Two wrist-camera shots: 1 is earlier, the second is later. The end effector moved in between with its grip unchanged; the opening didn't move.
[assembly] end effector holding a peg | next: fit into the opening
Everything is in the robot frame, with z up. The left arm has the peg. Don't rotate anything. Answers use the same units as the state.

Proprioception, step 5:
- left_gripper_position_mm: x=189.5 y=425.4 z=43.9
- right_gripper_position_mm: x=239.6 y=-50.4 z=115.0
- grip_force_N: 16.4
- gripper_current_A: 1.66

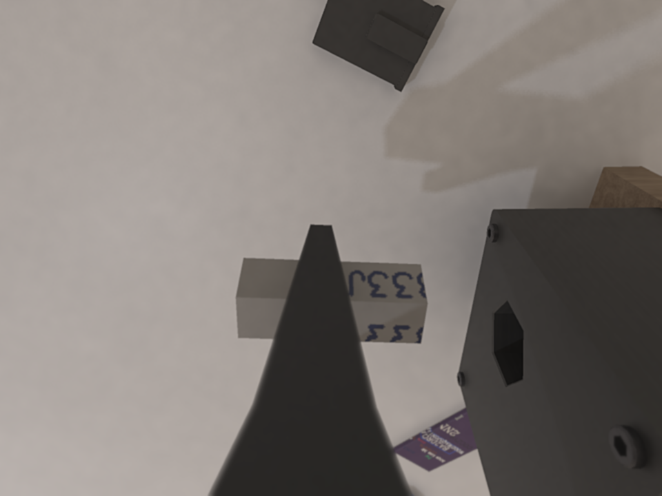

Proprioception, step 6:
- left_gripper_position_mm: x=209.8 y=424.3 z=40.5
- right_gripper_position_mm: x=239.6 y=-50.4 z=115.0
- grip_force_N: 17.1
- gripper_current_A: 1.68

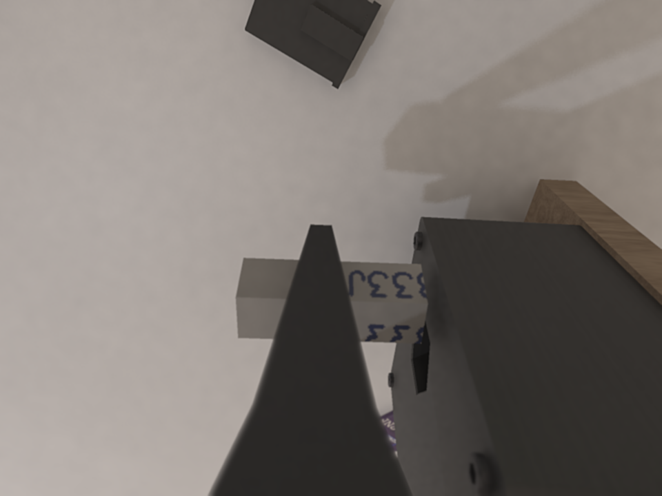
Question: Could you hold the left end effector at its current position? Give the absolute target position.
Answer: x=209.8 y=424.3 z=40.5
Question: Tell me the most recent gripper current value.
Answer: 1.68 A
